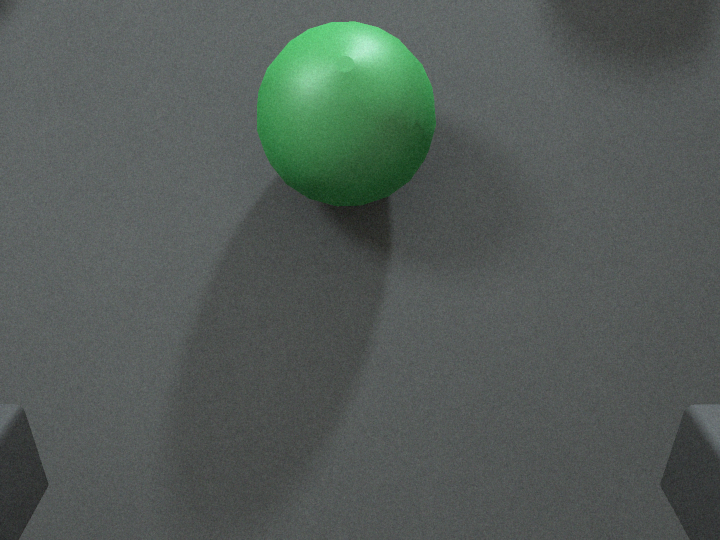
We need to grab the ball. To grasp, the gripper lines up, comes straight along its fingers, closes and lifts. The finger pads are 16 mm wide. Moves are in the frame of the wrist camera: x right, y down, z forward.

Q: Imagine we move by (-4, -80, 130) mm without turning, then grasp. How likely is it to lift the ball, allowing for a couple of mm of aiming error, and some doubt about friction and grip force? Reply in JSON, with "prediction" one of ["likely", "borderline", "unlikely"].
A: {"prediction": "borderline"}

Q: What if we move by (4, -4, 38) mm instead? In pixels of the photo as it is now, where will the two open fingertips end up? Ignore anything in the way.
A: (143, 381) and (607, 381)

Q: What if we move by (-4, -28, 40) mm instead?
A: (112, 274) and (568, 275)
